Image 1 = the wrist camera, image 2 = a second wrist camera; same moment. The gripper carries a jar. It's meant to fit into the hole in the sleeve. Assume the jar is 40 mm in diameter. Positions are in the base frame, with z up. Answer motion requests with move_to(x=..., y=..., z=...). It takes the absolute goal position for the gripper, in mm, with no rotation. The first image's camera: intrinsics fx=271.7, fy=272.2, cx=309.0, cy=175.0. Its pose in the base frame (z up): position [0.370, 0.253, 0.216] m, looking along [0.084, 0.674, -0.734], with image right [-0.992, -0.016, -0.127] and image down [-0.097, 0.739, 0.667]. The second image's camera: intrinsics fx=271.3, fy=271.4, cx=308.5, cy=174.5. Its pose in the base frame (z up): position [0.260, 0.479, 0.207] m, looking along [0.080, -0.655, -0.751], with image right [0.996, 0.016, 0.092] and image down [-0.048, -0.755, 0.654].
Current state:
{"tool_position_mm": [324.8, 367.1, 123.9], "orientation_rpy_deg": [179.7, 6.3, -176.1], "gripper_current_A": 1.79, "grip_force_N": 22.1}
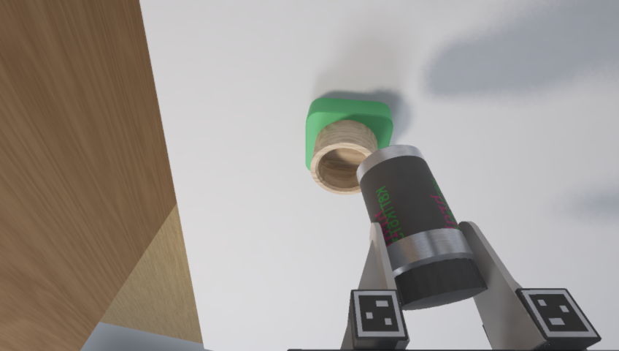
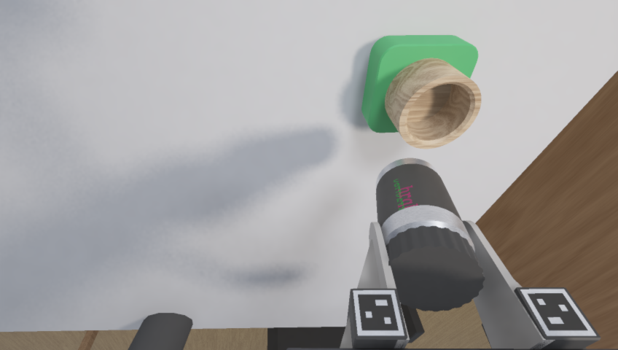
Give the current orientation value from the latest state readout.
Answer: [179.7, 6.3, -176.1]

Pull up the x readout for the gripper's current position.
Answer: 324.8 mm

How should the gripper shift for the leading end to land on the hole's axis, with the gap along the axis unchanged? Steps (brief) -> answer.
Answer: Now at [324.8, 367.1, 123.9]
Move by [24.1, 33.2, 0.0]
x: 324.8 + 24.1 = 348.9
y: 367.1 + 33.2 = 400.3
z: 123.9 + 0.0 = 123.9
Final answer: move_to(x=348.9, y=400.3, z=123.9)
